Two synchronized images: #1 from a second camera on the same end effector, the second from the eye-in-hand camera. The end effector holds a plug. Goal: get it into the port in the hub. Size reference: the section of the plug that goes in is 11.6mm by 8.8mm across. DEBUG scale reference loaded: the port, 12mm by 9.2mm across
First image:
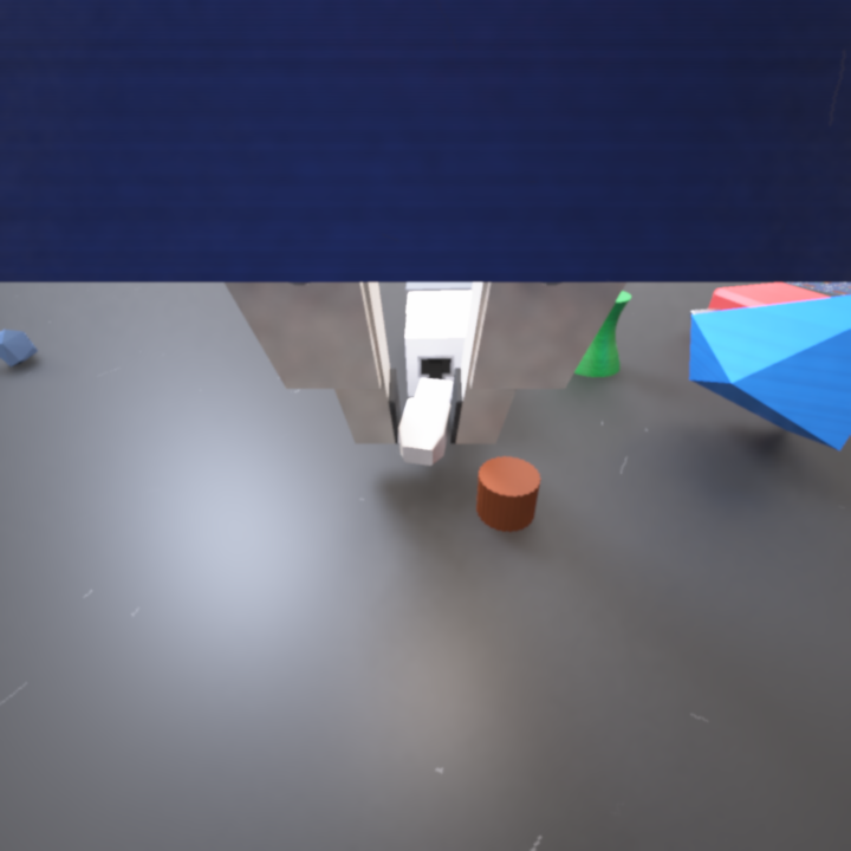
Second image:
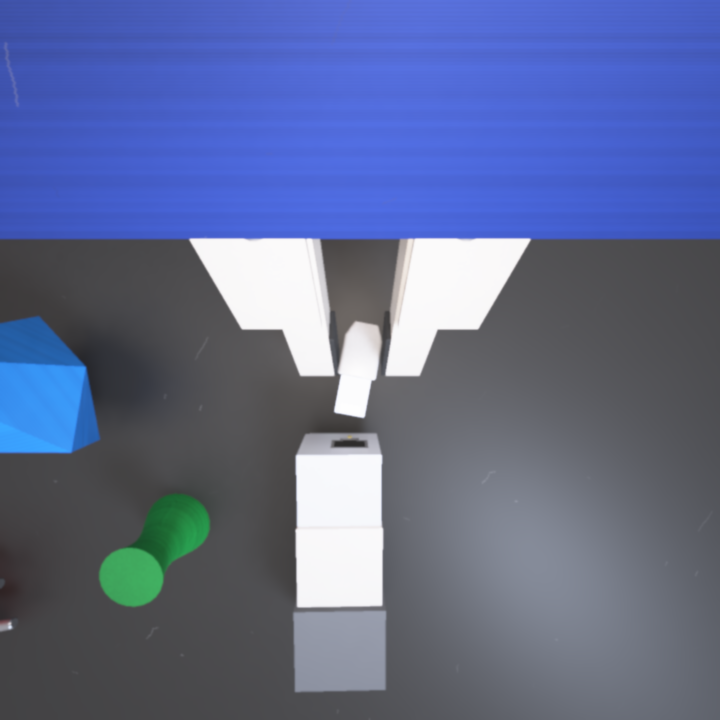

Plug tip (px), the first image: [436, 386]
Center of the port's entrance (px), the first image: [435, 366]
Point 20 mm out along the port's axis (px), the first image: [437, 390]
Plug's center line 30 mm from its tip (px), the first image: [421, 442]
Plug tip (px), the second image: [349, 413]
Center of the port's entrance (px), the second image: [349, 443]
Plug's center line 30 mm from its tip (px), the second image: [363, 340]
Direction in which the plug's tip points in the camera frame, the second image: [-0.18, 0.98, -0.06]
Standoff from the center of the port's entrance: 11.2 mm
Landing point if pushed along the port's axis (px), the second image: [349, 441]
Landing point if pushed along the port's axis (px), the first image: [436, 373]
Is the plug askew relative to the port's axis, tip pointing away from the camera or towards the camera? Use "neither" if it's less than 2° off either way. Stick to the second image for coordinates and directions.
Towards
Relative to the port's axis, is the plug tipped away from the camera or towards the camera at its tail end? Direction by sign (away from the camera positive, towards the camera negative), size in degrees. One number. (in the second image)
9
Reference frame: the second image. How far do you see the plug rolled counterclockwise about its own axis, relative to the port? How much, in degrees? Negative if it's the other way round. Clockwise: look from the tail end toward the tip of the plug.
-1
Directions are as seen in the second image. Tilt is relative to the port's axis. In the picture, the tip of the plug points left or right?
left
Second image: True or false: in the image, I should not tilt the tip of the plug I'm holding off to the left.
True
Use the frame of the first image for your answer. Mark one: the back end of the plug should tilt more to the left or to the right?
right
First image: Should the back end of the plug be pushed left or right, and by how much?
Right, 11°
